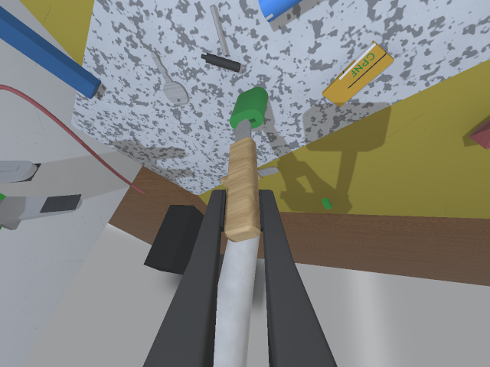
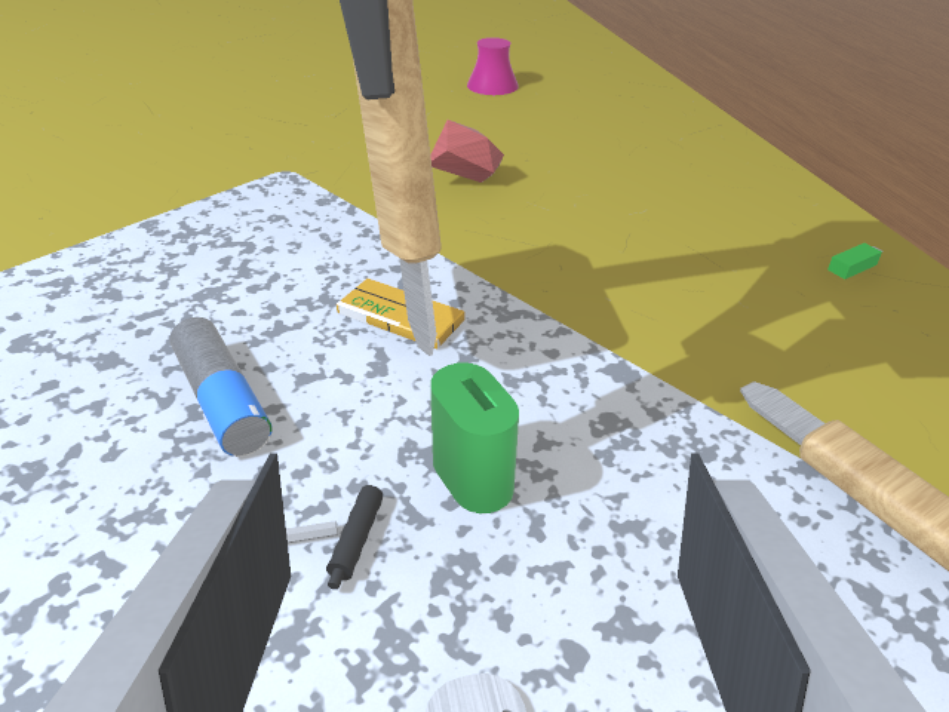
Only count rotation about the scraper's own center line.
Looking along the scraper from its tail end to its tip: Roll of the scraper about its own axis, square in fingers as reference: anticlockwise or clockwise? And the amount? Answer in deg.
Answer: anticlockwise, 32°
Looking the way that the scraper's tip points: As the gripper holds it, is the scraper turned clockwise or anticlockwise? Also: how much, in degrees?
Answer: anticlockwise, 32°
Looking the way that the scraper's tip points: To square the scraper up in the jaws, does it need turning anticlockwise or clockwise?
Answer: clockwise
